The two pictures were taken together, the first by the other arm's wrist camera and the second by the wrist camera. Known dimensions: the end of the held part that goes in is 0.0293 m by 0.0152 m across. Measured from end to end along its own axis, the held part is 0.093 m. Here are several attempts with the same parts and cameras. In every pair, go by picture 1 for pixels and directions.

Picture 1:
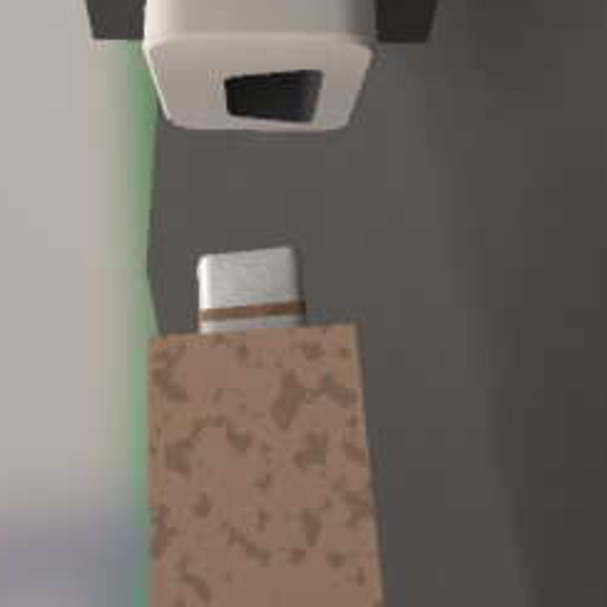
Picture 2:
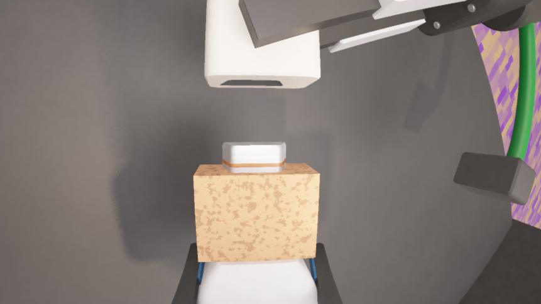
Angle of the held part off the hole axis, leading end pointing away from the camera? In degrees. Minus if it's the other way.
0
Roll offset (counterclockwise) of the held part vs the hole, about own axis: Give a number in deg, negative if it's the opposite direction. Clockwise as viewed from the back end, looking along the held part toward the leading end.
+1
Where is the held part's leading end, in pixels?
(250, 262)
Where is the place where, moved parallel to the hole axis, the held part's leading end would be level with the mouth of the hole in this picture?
(252, 96)

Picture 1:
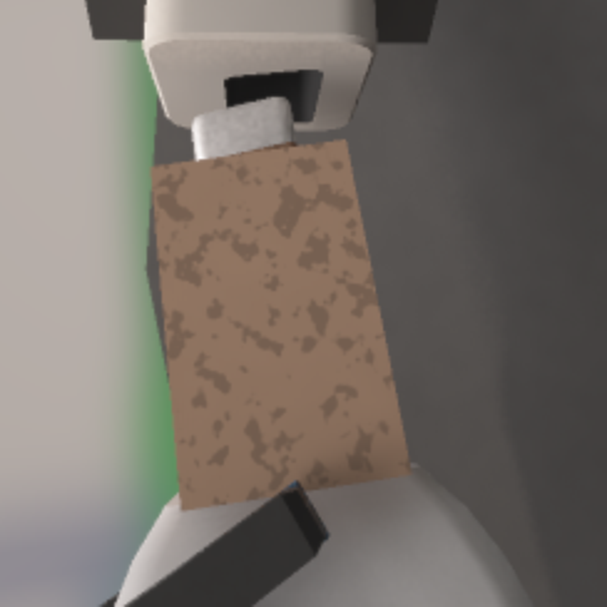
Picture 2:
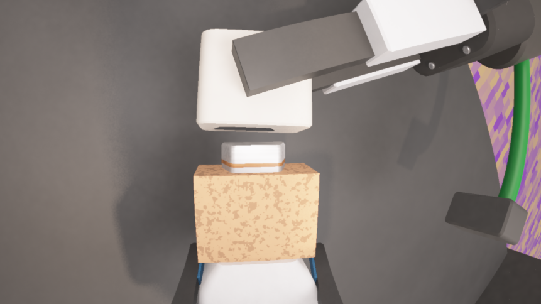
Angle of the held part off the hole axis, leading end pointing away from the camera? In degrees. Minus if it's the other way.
+2
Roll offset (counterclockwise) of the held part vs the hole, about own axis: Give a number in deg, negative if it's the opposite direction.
0
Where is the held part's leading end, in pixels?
(240, 130)
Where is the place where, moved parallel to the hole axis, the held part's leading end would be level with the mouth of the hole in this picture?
(241, 90)

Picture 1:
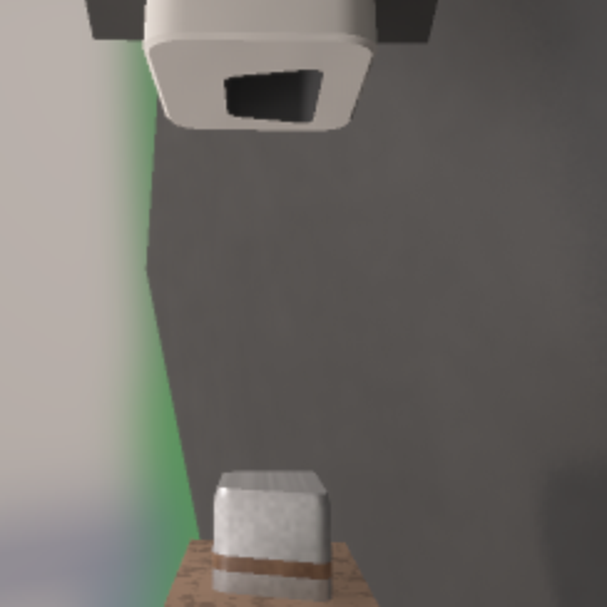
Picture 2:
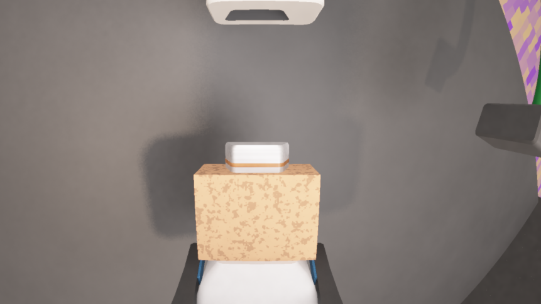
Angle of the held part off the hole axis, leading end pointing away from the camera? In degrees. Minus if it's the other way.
0
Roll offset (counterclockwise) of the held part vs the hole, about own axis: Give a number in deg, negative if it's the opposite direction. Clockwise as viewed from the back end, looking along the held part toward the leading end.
0
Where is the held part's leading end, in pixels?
(270, 480)
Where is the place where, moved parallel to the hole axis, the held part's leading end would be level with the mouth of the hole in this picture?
(272, 98)
